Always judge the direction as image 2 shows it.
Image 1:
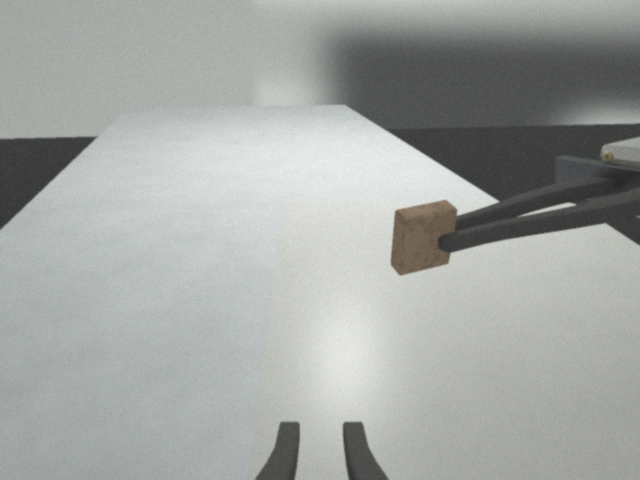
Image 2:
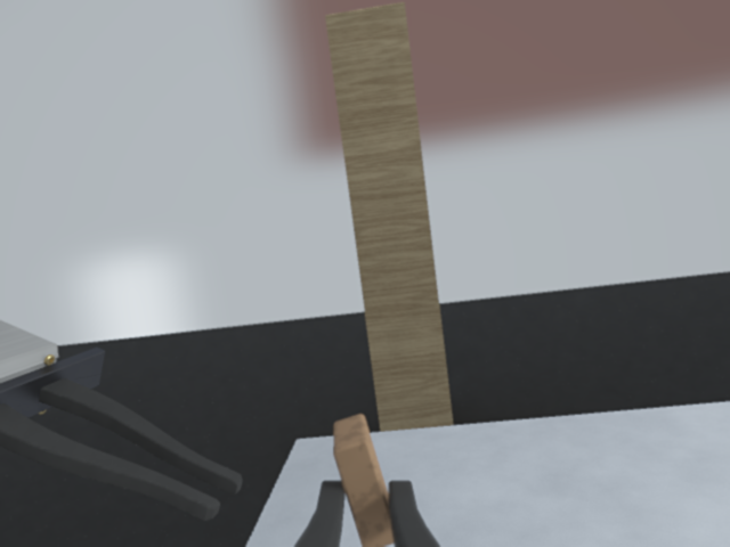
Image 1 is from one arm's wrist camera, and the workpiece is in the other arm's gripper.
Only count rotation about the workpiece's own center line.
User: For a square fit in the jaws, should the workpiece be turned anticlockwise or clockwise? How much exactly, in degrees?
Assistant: 17 deg clockwise
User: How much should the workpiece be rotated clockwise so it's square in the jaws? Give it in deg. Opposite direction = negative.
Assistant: 17
